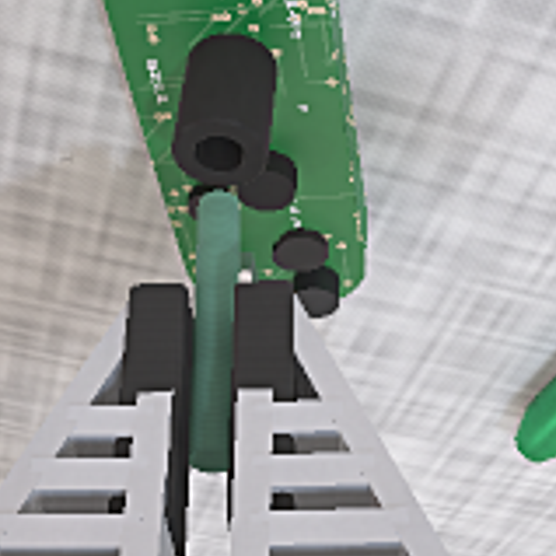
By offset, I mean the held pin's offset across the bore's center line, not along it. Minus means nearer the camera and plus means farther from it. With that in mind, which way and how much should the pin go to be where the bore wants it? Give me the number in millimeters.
-4.1 mm
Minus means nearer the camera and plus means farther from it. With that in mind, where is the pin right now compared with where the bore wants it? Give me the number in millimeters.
+4.1 mm
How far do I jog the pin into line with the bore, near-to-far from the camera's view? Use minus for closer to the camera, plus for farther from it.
-4.1 mm
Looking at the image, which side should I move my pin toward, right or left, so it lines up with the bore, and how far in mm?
Left, 0.7 mm
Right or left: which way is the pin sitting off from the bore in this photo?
right
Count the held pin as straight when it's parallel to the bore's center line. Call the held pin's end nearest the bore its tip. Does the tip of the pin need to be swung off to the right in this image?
Yes.
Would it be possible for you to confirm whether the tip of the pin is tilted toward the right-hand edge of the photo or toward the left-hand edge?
It is tilted toward the left-hand edge.
